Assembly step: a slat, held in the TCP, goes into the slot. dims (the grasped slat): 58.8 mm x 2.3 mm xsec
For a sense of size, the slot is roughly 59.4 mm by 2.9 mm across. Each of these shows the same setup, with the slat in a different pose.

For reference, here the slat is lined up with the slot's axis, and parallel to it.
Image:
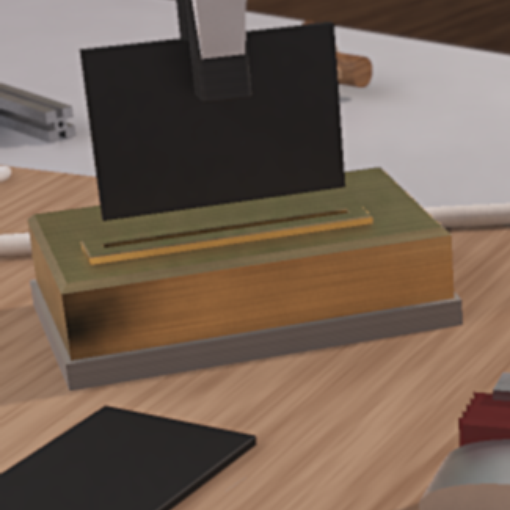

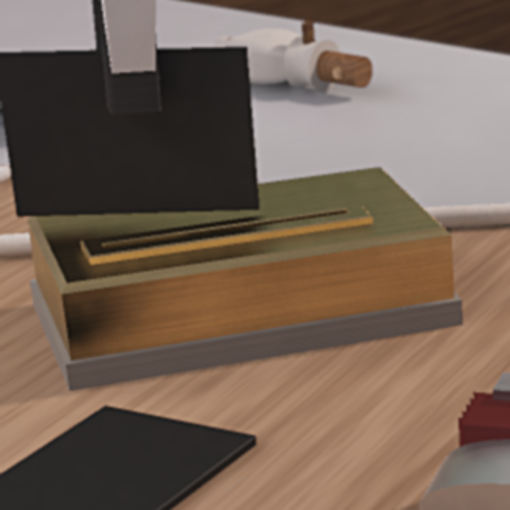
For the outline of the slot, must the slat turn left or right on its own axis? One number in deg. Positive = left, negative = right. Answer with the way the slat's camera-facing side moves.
-17
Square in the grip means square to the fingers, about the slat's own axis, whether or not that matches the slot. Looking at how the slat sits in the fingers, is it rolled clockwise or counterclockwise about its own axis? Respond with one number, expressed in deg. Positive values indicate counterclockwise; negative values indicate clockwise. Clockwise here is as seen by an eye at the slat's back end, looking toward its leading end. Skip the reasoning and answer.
-15
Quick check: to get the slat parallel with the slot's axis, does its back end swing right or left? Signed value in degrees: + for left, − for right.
+1
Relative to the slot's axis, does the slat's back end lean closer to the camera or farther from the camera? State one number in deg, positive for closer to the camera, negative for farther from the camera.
0
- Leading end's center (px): [139, 212]
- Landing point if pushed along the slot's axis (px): [139, 214]
